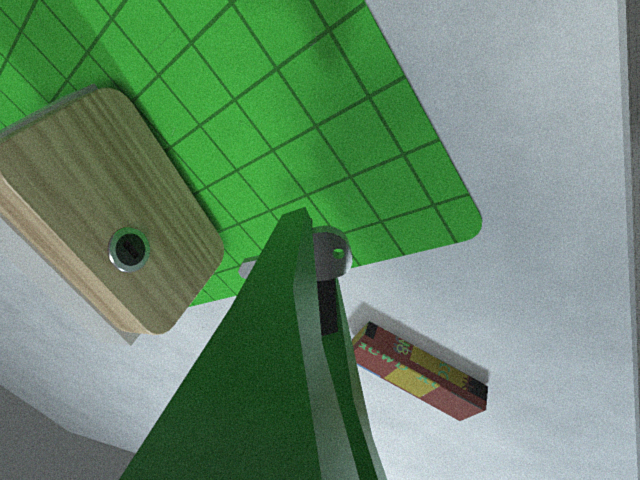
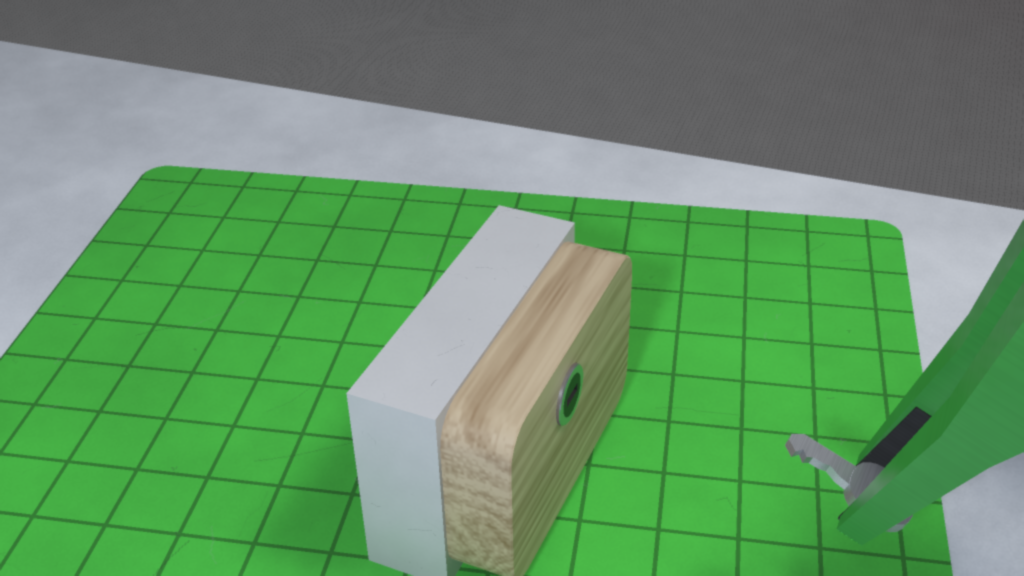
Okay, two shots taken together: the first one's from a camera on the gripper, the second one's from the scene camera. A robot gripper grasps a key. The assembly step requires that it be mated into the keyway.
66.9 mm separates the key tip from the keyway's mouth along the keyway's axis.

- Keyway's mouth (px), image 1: (130, 249)
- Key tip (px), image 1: (240, 271)
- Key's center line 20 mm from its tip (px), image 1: (295, 259)
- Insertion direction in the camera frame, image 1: [-0.86, 0.05, 0.51]
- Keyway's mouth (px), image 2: (572, 395)
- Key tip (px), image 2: (788, 439)
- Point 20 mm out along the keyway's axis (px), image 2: (633, 412)
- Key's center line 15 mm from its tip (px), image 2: (835, 468)
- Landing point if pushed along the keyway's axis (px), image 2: (567, 378)
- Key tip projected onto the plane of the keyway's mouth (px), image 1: (121, 273)
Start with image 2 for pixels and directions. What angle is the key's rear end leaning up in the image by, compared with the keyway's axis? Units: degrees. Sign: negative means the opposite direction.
-17
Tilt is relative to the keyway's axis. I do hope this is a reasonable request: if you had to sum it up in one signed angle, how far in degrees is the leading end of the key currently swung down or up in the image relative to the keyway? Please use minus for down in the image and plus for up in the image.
+17°
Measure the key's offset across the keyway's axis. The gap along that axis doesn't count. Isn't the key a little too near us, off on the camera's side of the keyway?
Yes
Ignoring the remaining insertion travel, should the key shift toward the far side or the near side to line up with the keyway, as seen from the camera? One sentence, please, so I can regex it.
It should shift toward the far side.
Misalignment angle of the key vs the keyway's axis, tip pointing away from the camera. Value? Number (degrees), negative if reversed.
-11
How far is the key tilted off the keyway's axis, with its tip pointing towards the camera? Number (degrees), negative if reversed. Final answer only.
11
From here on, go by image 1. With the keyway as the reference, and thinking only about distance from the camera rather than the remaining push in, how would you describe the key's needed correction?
Further from the camera
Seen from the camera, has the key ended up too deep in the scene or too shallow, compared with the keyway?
Too shallow
